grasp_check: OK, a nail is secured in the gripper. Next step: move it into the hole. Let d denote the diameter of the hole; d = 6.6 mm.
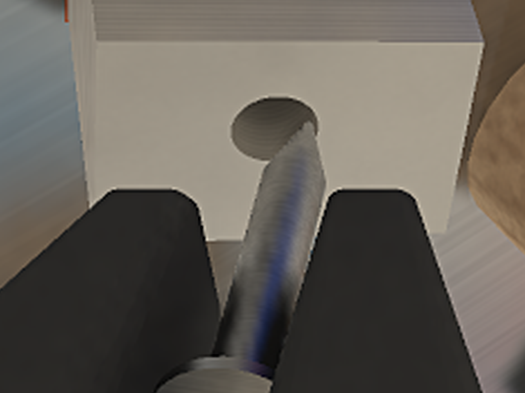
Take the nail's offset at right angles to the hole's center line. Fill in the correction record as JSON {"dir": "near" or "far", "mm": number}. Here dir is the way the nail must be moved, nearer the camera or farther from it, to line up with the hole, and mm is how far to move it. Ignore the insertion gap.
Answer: {"dir": "far", "mm": 2}

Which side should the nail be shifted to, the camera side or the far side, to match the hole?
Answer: The far side, 2 mm.

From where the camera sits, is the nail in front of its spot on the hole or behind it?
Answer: in front

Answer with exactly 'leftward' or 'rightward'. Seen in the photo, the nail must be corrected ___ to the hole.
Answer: leftward

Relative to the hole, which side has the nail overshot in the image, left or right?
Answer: Right

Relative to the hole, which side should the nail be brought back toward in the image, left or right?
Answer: Left

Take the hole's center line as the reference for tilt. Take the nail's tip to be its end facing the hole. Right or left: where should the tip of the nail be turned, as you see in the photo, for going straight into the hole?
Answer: left

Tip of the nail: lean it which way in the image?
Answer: Left

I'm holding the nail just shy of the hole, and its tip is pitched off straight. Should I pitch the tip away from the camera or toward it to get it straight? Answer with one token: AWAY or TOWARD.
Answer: TOWARD

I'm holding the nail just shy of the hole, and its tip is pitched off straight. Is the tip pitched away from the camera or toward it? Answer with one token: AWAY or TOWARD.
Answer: AWAY
